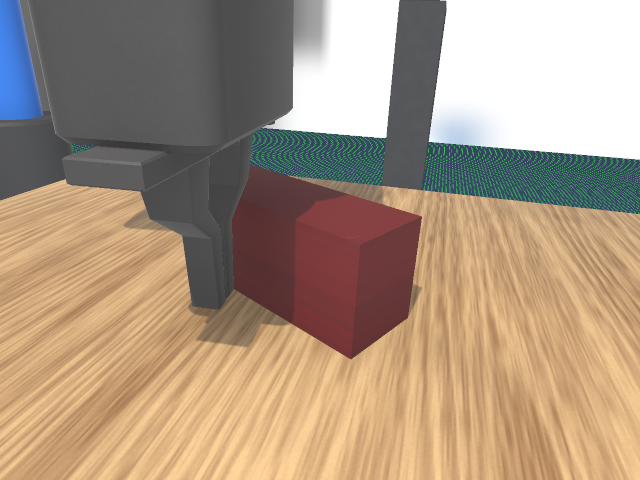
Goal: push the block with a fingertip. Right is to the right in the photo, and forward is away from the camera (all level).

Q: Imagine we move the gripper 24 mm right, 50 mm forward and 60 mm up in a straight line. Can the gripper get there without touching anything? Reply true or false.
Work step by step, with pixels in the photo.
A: Path of the gripper's tip: (213, 297) to (291, 104)
Height above the table: 11 mm to 71 mm
After 12 mm, a finger hits the block at (246, 200).
Answer: false
